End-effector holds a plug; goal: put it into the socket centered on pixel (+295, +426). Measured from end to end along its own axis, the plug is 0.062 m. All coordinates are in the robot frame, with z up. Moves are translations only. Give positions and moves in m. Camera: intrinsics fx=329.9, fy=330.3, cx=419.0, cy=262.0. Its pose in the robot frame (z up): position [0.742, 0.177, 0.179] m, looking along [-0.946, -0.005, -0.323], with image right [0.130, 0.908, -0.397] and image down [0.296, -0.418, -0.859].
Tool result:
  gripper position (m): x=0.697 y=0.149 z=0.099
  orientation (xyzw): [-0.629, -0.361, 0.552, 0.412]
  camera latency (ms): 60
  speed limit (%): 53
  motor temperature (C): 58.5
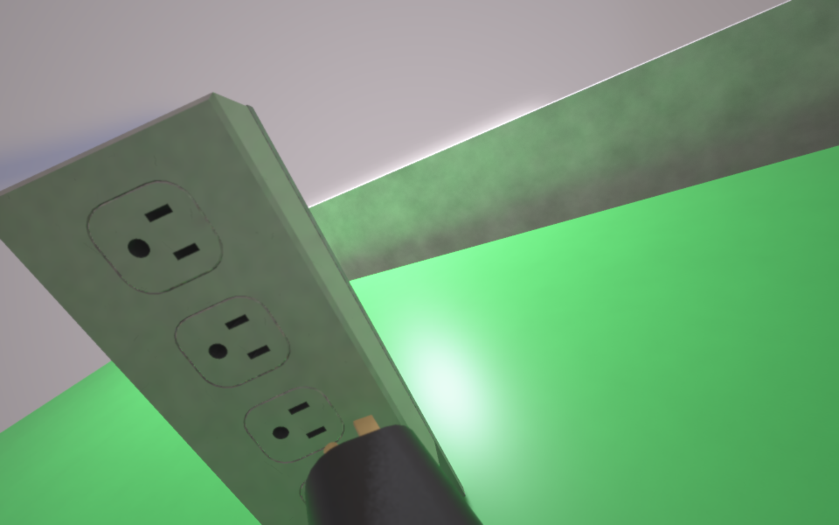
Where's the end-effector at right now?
x=0.697 y=0.149 z=0.099
